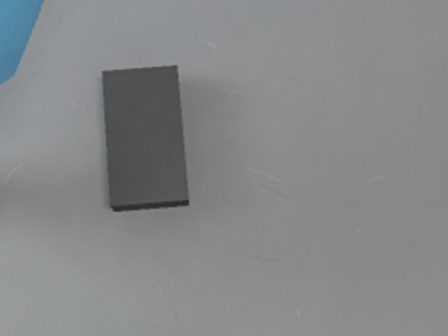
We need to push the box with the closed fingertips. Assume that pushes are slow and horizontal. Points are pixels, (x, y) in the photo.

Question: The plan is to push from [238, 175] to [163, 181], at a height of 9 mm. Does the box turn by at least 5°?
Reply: Yes.

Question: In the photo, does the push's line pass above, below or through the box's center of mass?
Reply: Below it

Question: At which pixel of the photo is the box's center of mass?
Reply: [145, 138]

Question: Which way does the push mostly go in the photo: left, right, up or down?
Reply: left
